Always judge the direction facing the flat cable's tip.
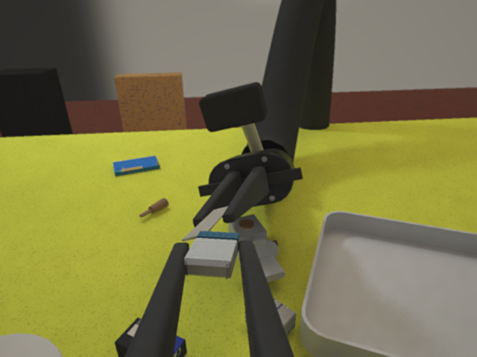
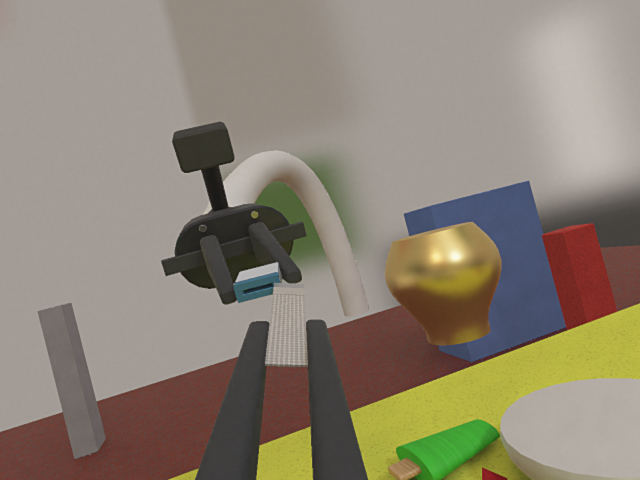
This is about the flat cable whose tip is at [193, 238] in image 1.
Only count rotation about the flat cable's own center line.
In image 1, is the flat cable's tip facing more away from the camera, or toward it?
toward

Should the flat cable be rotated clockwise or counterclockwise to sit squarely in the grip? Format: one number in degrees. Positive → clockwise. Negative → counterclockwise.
4
